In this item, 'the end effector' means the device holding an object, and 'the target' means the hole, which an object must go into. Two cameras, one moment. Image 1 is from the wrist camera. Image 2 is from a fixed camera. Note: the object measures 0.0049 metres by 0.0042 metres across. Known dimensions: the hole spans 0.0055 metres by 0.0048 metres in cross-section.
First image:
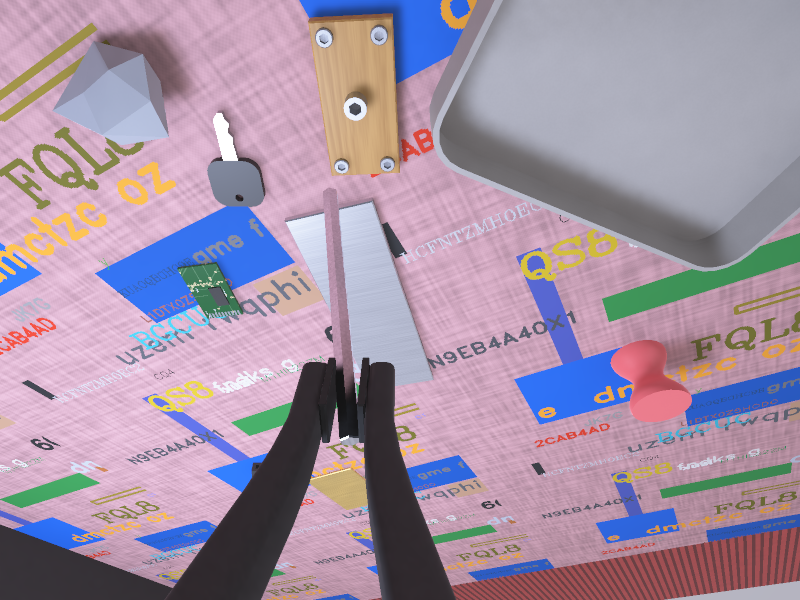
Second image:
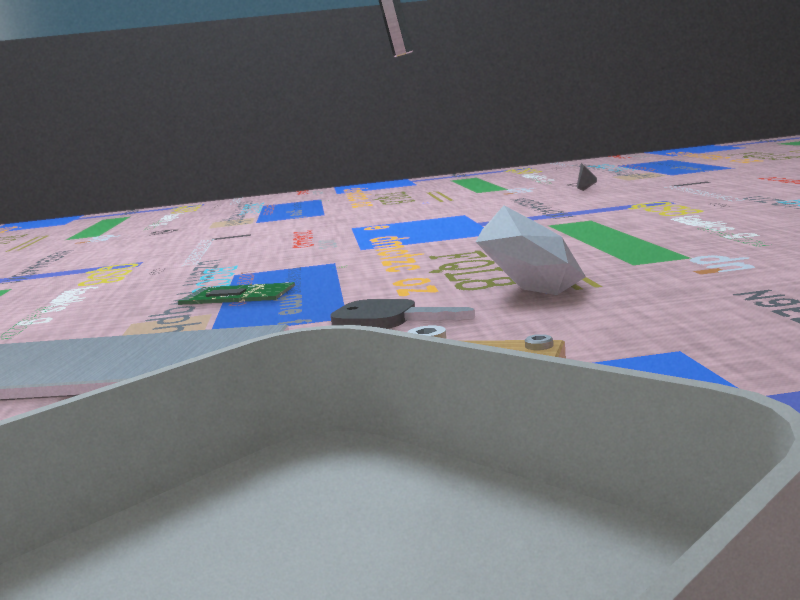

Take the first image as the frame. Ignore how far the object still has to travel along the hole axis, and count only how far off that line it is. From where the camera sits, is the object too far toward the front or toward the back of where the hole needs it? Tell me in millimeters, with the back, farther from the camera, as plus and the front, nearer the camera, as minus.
+1.6 mm
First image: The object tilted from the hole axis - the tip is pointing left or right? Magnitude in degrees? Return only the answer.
9 degrees left
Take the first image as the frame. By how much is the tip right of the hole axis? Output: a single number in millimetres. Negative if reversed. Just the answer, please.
-3.9
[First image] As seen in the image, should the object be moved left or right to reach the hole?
Right
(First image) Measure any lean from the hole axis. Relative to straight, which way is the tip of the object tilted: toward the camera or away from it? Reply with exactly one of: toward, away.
toward
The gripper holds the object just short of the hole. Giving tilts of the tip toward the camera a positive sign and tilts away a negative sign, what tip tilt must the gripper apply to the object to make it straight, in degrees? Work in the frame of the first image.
-6°
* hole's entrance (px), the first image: (355, 109)
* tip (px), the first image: (330, 192)
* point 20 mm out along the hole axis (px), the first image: (352, 130)
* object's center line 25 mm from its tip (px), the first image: (334, 249)
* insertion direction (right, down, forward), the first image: [-0.01, -0.68, 0.73]
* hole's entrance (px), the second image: (426, 330)
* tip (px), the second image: (403, 54)
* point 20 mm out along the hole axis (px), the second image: (418, 249)
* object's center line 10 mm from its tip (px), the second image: (391, 9)
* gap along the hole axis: 64.6 mm
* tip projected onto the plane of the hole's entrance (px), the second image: (429, 326)
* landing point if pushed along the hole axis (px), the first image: (345, 110)
